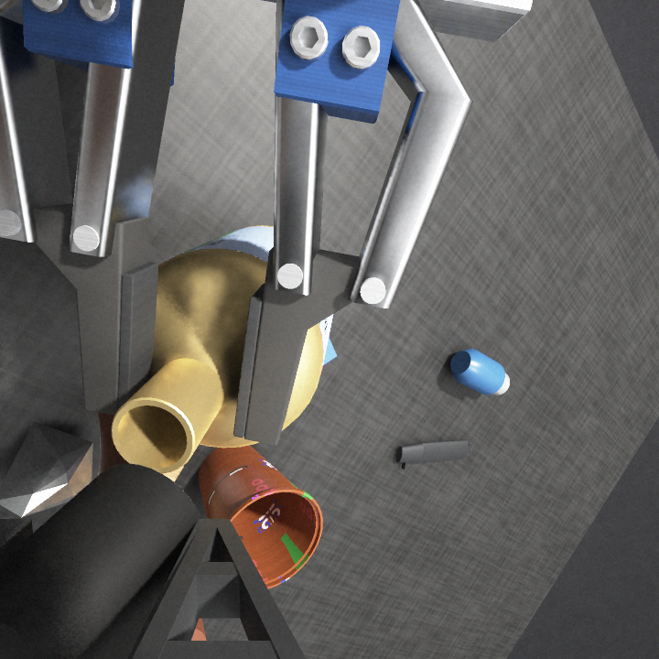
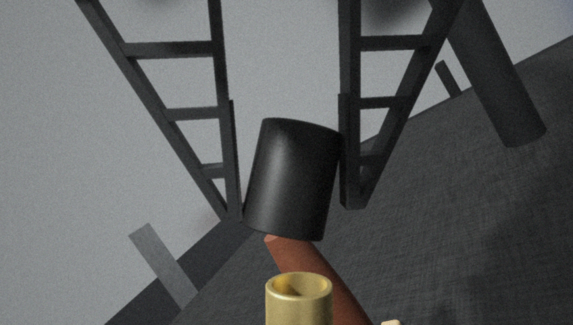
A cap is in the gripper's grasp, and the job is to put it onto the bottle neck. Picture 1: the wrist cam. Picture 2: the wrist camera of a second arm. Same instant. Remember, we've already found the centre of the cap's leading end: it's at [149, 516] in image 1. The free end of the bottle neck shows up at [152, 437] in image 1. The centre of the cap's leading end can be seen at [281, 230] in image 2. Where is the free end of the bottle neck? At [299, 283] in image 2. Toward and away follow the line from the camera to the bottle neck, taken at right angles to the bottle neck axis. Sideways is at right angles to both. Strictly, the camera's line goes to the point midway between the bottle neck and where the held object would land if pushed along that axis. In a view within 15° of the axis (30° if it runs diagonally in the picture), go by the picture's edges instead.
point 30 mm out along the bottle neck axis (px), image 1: [46, 569]
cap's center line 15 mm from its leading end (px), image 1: [79, 596]
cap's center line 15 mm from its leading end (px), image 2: [293, 171]
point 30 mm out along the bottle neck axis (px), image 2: [297, 149]
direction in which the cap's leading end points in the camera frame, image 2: [-0.21, 0.98, -0.08]
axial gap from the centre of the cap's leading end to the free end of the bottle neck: 10.0 mm
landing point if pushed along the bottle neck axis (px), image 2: [281, 270]
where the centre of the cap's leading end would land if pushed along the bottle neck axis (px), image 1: [172, 479]
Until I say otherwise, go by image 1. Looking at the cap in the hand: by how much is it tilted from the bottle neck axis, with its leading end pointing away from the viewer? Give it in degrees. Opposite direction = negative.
-12
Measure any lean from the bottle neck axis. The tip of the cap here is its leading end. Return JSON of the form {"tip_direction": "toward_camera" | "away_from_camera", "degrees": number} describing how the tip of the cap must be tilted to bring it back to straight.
{"tip_direction": "away_from_camera", "degrees": 12}
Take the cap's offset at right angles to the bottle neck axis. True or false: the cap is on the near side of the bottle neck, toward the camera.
False
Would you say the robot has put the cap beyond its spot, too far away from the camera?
Yes
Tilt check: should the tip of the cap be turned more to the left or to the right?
left
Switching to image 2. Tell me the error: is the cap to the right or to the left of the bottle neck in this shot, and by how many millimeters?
To the left, 4.1 millimeters
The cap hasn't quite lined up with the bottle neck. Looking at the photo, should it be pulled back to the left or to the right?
It should be pulled back to the right.
